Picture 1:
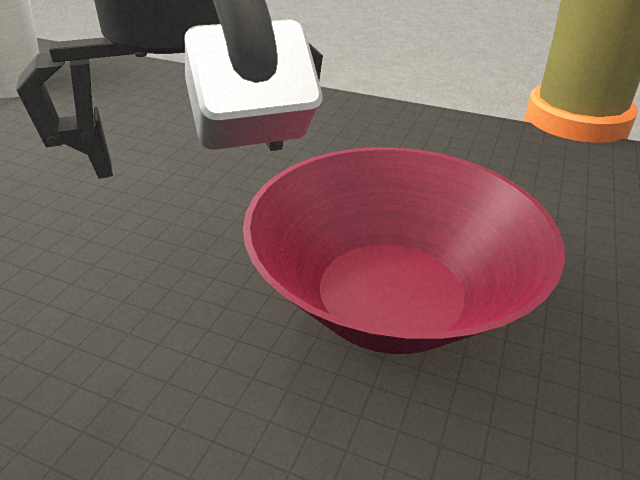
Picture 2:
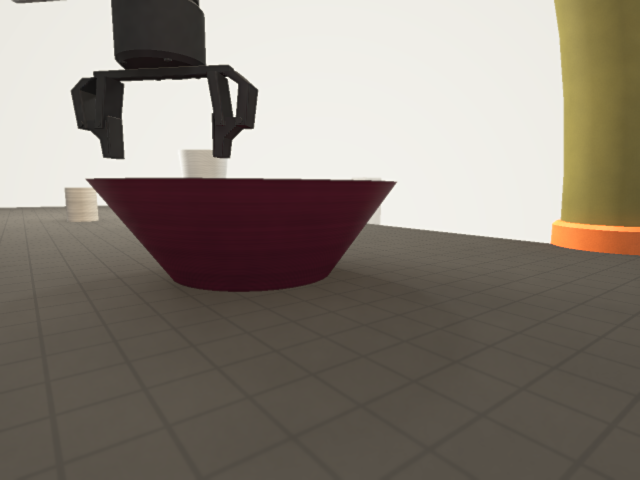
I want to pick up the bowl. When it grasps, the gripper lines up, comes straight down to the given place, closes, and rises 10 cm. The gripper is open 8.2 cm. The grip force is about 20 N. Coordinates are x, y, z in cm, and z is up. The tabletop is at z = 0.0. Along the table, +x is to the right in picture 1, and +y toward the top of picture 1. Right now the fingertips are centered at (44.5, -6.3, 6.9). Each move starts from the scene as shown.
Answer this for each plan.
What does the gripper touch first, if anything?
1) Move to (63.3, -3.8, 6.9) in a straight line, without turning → Nothing
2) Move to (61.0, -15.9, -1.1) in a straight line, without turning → The bowl
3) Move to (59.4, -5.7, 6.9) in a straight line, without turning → Nothing
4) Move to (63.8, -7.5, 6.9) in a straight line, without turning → Nothing
